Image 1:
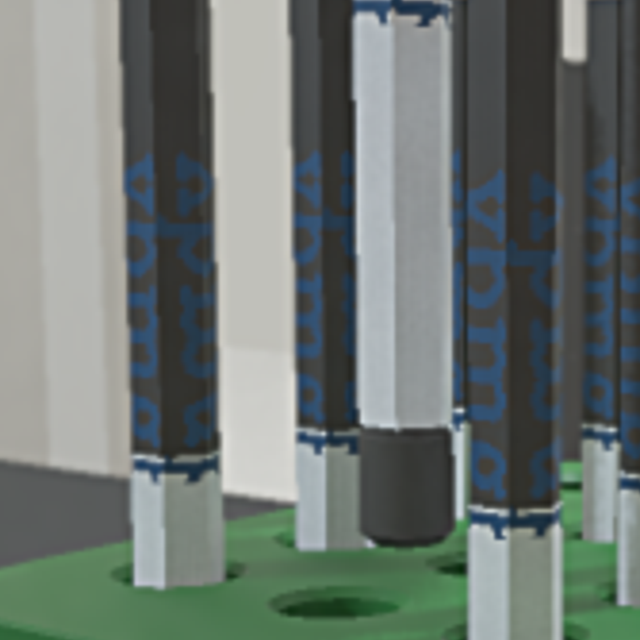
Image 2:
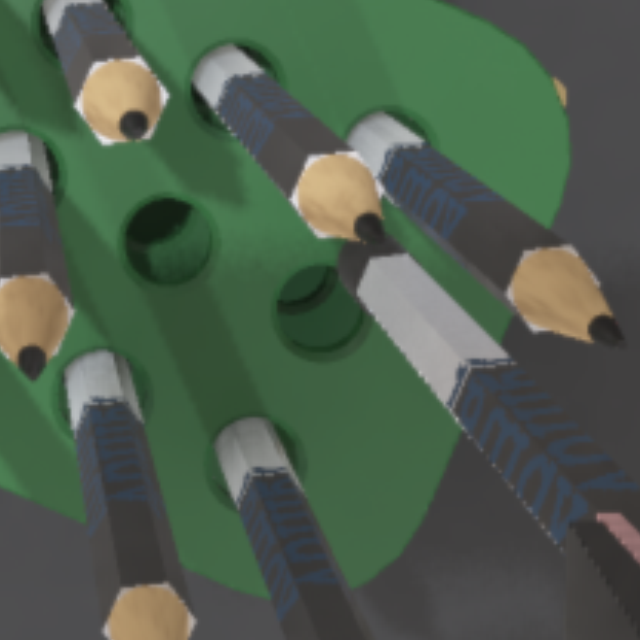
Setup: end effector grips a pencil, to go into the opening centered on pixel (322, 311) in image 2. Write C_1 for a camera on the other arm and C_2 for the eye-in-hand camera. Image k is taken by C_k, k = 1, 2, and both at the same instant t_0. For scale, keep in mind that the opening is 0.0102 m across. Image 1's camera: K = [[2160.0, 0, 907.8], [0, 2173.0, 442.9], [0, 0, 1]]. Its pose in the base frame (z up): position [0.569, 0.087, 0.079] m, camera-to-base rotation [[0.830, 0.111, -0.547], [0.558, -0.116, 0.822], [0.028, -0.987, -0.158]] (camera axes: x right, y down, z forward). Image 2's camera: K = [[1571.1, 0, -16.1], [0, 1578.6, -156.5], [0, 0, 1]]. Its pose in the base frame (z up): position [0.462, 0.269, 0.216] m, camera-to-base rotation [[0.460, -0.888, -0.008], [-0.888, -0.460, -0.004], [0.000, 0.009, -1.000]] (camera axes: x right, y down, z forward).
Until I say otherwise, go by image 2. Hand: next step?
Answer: Shift the pencil 3.8 mm left and 7.4 mm down in the image. Then push it straight in.
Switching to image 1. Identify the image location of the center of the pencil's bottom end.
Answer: [407, 541]
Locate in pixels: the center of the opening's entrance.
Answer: [339, 602]
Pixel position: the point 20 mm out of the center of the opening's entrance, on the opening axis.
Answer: [336, 365]
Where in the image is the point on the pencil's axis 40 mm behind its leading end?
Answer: [403, 42]
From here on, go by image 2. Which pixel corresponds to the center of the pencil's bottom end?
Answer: [369, 262]
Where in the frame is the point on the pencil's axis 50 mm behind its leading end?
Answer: [524, 436]
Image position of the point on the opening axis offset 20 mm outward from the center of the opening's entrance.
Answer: [364, 371]
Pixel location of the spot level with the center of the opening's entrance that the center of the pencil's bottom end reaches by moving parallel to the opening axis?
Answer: [356, 247]
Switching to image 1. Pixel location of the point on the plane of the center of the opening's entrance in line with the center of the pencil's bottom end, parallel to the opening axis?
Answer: [408, 617]
